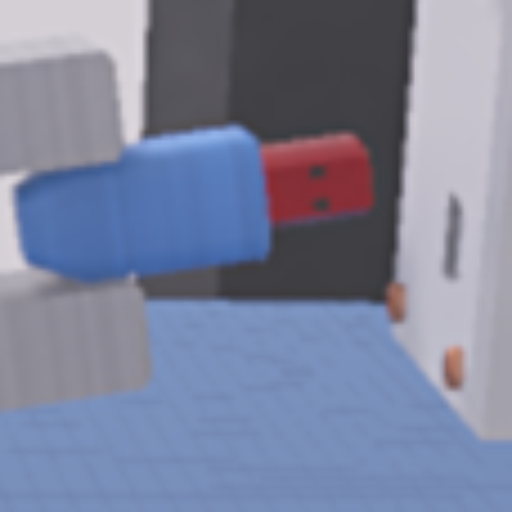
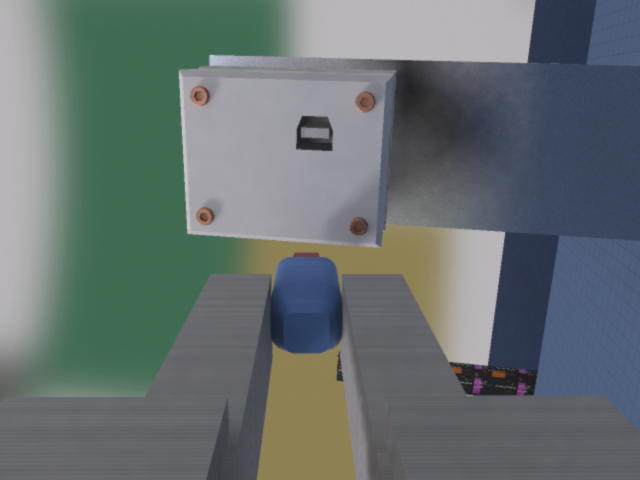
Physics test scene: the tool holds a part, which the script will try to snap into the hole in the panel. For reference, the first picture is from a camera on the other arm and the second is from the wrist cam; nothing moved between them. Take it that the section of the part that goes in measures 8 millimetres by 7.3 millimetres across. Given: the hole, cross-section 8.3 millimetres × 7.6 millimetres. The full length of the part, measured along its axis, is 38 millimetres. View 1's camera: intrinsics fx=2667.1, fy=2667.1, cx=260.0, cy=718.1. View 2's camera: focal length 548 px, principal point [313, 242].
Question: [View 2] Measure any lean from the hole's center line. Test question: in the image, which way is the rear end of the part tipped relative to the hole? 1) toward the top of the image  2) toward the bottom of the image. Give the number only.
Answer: 1
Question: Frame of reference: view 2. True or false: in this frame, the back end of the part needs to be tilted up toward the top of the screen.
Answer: False
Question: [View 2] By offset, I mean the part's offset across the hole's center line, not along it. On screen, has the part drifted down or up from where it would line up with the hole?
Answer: Down
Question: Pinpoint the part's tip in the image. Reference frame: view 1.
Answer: [362, 175]
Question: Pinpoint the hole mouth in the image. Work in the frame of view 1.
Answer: [453, 240]
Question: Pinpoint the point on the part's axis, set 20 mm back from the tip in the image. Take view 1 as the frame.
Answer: [182, 202]
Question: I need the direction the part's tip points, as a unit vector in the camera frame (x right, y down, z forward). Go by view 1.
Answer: [0.97, -0.17, 0.16]
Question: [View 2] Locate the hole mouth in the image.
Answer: [314, 133]
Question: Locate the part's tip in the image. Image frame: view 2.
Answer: [306, 266]
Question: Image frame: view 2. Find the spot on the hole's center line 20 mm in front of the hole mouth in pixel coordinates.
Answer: [298, 147]
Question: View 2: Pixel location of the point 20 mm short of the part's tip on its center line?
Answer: [306, 296]
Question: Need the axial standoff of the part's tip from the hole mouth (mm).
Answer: 3.4
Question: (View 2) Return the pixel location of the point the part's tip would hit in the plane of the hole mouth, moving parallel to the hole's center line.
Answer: [308, 261]
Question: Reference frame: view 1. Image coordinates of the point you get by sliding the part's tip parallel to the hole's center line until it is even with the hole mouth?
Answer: [393, 176]
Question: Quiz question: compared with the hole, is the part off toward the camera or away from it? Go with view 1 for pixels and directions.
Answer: Away from it
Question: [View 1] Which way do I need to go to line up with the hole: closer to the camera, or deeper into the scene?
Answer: Closer to the camera.
